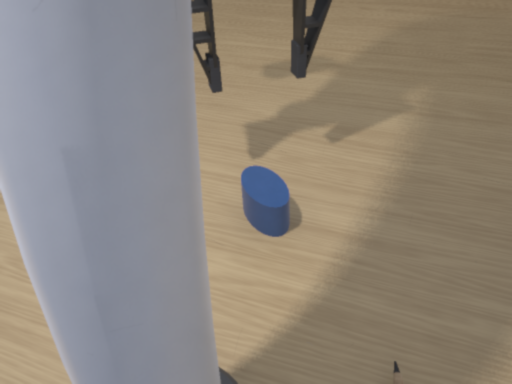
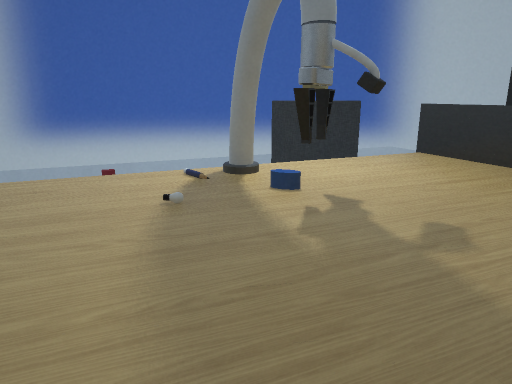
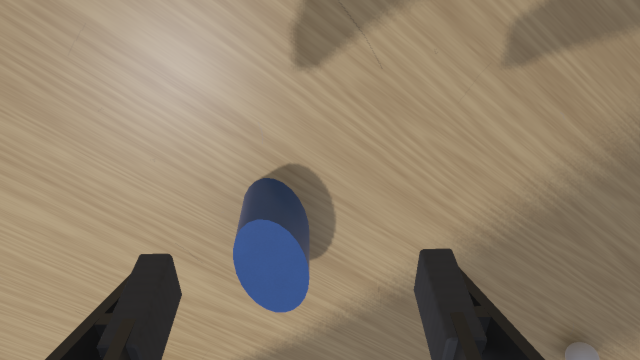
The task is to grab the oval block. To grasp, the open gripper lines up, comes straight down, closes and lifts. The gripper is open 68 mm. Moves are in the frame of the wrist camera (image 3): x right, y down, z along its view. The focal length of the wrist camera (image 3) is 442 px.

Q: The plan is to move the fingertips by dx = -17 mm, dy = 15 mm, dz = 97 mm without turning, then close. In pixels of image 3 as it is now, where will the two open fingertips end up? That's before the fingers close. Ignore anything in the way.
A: (205, 263) and (340, 261)

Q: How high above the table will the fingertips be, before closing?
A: 27 mm

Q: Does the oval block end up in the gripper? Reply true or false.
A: true
